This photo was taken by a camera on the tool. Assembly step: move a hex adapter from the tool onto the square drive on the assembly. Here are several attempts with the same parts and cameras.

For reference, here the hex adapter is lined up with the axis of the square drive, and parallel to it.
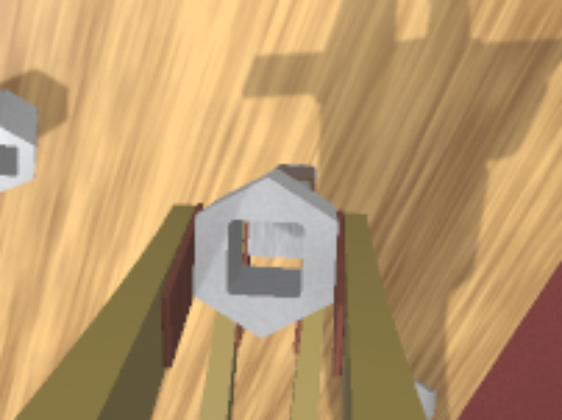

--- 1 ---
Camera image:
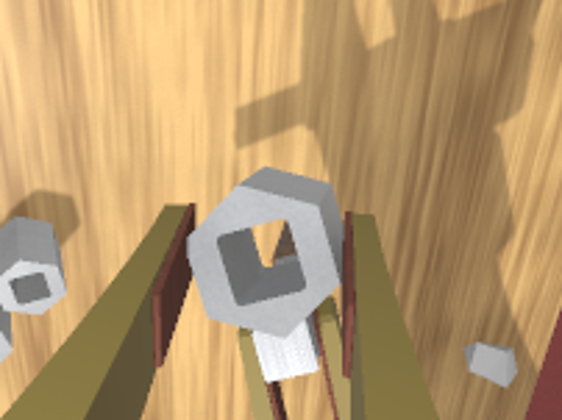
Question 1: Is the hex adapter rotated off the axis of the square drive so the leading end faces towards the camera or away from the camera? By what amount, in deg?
0.9° away

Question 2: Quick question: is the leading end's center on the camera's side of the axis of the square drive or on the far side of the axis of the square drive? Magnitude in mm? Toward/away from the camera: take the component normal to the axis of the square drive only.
29 mm to the camera's side

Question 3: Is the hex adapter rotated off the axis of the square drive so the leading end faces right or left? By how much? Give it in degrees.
3.8° right

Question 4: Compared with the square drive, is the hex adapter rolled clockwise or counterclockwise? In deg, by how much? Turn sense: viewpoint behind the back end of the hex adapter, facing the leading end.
1.8° counterclockwise
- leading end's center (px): (284, 231)
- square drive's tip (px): (285, 351)

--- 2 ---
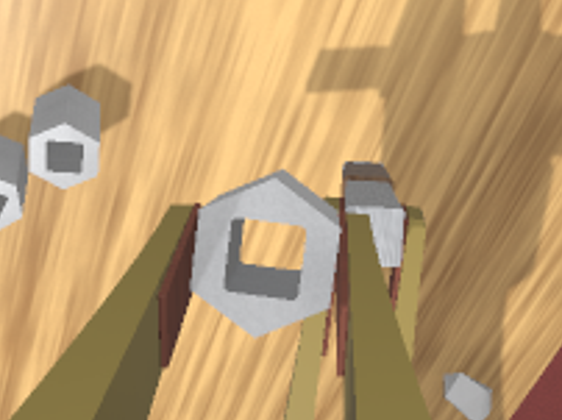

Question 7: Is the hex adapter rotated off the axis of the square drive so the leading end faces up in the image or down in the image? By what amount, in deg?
0.9° down

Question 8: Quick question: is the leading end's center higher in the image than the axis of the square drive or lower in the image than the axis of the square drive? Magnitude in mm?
1 mm higher

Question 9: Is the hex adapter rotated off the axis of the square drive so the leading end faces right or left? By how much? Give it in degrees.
1.9° left

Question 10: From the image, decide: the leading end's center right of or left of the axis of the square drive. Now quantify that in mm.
21 mm left

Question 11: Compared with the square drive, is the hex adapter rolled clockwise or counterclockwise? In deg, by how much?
4.9° clockwise
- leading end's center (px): (274, 236)
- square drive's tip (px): (373, 236)

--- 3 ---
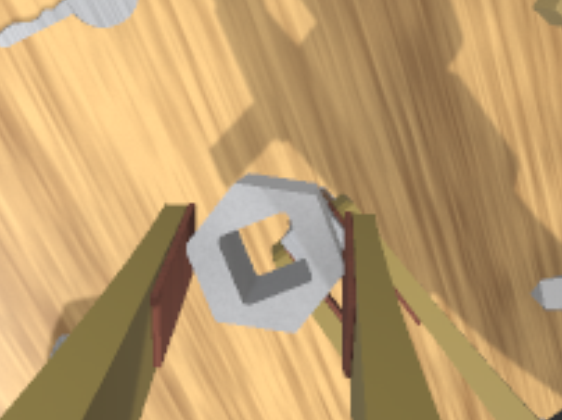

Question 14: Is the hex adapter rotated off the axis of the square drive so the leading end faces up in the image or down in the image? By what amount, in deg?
2.9° up

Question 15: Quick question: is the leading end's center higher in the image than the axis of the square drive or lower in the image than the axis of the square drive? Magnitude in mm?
3 mm higher

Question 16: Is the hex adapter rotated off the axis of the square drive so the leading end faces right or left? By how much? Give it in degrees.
0.1° left

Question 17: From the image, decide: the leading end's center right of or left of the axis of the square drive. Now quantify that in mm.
9 mm left

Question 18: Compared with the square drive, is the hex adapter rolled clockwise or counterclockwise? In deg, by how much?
19.1° clockwise
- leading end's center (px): (274, 236)
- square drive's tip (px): (318, 244)
